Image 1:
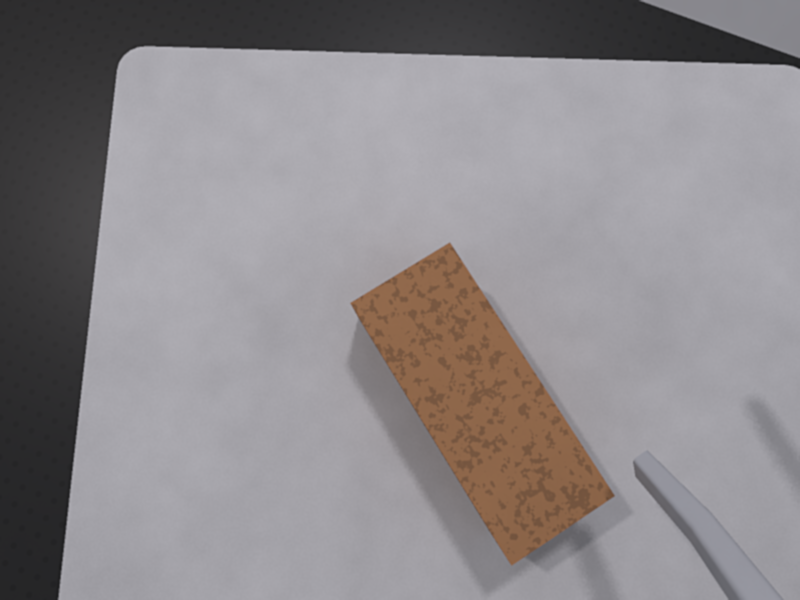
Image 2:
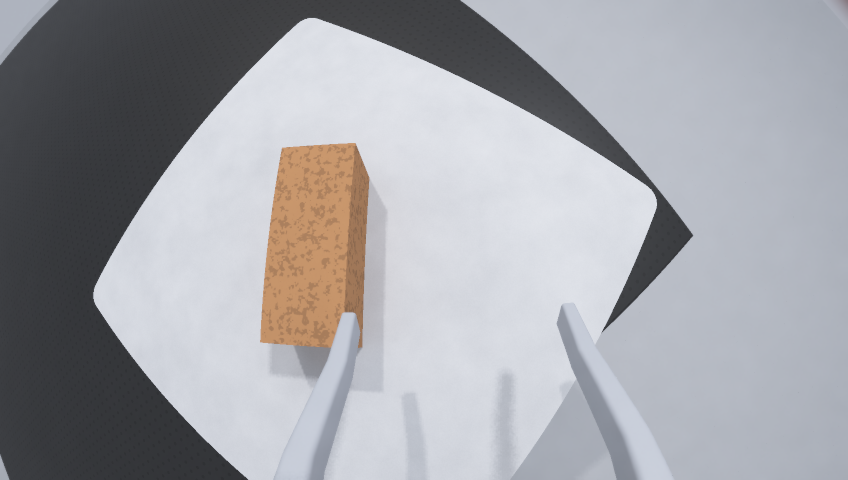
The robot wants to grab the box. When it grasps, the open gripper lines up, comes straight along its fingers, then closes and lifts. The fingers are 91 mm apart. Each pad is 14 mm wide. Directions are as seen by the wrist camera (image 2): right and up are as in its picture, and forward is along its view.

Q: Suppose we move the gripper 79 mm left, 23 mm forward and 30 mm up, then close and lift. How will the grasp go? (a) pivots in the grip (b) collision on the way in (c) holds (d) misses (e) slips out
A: d
